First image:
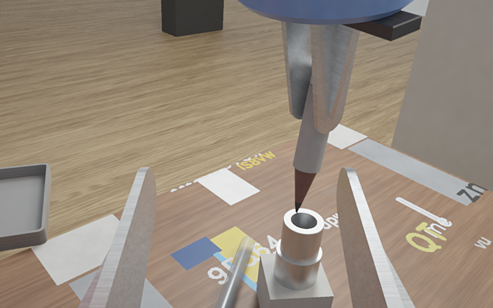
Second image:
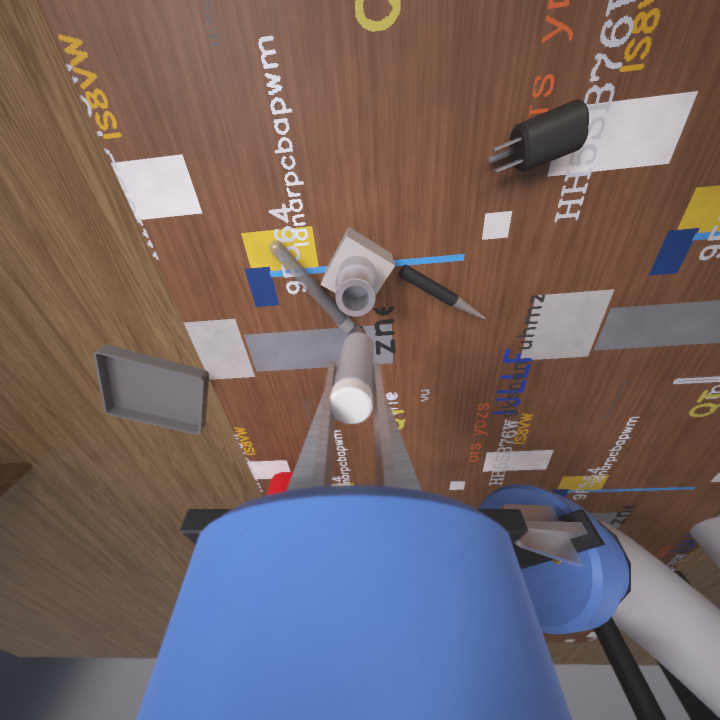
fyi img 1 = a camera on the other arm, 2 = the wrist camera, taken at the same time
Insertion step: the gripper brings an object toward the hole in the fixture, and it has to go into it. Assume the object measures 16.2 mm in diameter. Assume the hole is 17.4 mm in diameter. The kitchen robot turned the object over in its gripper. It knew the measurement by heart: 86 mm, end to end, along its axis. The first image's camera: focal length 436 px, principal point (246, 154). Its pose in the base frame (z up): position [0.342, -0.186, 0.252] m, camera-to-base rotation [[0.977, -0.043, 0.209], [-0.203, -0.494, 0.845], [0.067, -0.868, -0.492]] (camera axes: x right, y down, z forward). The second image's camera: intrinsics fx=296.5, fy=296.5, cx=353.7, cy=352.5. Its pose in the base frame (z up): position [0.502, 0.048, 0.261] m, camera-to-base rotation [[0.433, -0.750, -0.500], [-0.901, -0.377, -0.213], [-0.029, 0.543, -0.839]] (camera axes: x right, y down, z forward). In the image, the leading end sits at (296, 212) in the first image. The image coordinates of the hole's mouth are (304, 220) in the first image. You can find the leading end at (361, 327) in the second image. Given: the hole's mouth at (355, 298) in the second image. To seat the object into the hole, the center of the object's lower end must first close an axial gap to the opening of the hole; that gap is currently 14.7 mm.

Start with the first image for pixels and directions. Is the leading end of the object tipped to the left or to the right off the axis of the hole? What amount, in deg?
3 deg left

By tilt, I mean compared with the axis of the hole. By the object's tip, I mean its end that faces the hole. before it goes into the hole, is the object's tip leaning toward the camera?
yes

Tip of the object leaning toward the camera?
Yes

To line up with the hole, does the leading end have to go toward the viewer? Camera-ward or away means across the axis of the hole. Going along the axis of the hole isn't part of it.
No

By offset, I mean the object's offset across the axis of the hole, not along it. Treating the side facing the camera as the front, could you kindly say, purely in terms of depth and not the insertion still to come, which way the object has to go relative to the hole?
Toward the back

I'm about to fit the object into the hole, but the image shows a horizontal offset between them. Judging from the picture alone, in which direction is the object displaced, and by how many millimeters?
Left, 5.4 mm.

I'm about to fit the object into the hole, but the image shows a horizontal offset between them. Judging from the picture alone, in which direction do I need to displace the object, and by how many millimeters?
Right, 5.4 mm.
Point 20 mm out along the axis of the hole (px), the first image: (308, 194)
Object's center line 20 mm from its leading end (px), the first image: (303, 182)
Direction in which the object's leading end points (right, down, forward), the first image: [-0.15, 0.91, 0.38]
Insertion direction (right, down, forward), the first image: [-0.07, 0.87, 0.49]
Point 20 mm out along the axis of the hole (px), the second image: (354, 311)
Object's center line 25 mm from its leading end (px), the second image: (359, 342)
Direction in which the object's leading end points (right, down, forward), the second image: [0.07, -0.42, 0.91]
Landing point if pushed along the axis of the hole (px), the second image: (361, 317)
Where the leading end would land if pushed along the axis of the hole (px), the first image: (293, 231)
